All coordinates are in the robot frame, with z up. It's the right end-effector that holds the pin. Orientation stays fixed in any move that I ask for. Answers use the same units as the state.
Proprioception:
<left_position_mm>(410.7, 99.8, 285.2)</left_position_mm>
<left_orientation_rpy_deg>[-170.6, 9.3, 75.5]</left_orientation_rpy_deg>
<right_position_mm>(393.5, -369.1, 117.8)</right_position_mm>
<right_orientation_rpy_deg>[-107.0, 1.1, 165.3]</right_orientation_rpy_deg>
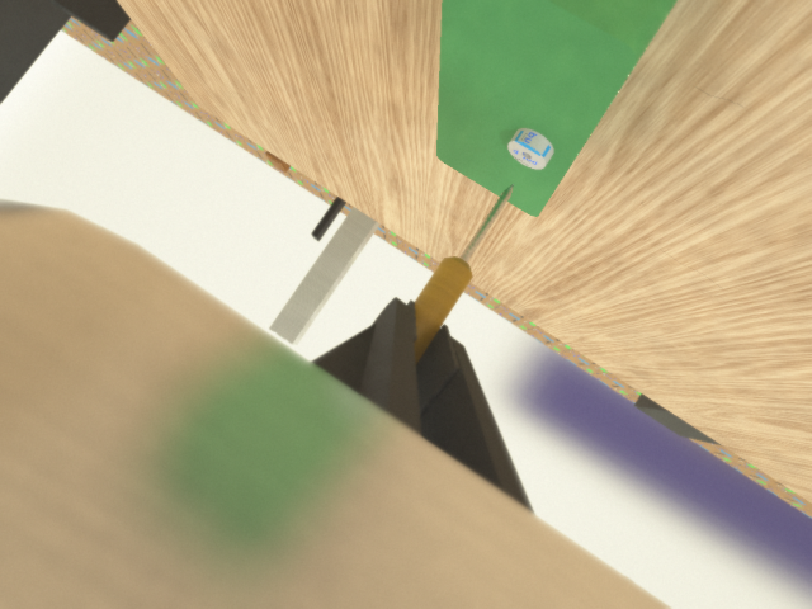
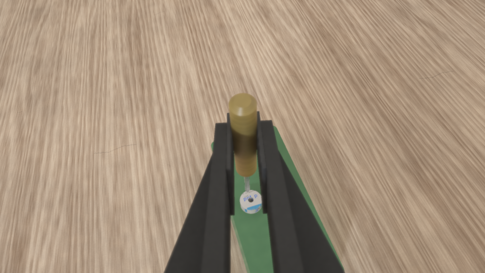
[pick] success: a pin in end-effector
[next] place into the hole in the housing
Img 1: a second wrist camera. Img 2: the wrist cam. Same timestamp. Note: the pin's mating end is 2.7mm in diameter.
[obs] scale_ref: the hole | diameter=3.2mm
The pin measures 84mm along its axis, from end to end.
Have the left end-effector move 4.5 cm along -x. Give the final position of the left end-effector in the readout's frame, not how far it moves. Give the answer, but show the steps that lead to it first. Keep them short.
Now at (410.7, 99.8, 285.2)
Move by (-45.0, 0.0, 0.0)
x: 410.7 - 45.0 = 365.7
y: 99.8 + 0.0 = 99.8
z: 285.2 + 0.0 = 285.2
Answer: (365.7, 99.8, 285.2)
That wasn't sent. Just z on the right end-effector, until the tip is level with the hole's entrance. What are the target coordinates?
(393.5, -369.1, 108.4)
